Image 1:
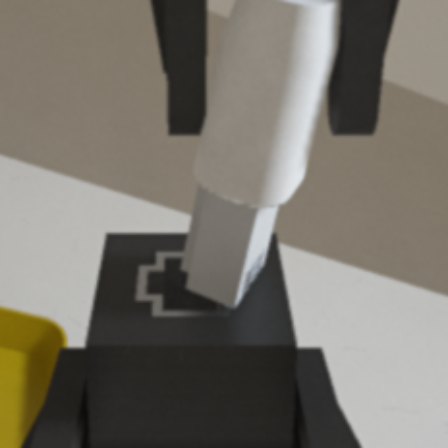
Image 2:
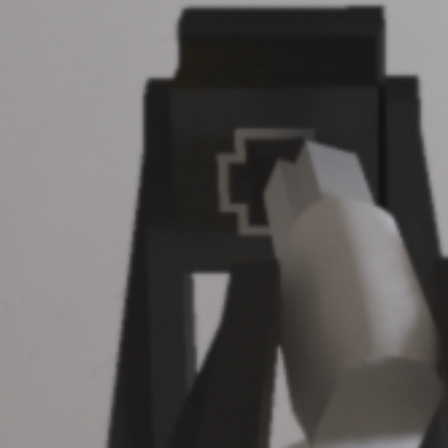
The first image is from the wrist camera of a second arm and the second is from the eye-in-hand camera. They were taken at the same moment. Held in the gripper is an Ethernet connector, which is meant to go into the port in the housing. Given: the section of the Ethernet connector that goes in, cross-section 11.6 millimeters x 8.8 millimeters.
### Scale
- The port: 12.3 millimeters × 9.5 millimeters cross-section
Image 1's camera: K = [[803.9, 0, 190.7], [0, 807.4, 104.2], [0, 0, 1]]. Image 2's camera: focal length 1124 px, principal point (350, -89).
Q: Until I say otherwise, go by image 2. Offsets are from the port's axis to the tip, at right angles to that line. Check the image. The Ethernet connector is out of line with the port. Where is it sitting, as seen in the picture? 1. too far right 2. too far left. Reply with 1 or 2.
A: 1
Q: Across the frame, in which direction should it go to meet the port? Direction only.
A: left
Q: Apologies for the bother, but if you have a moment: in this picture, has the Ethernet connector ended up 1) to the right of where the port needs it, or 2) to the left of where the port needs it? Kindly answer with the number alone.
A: 1
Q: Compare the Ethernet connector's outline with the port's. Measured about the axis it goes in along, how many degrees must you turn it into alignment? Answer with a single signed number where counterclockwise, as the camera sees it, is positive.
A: +23.0 degrees
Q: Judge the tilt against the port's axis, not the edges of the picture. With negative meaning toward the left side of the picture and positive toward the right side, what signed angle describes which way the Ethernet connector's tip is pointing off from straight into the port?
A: -10.3°
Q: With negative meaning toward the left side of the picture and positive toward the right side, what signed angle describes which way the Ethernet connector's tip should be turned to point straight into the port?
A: +10.3°
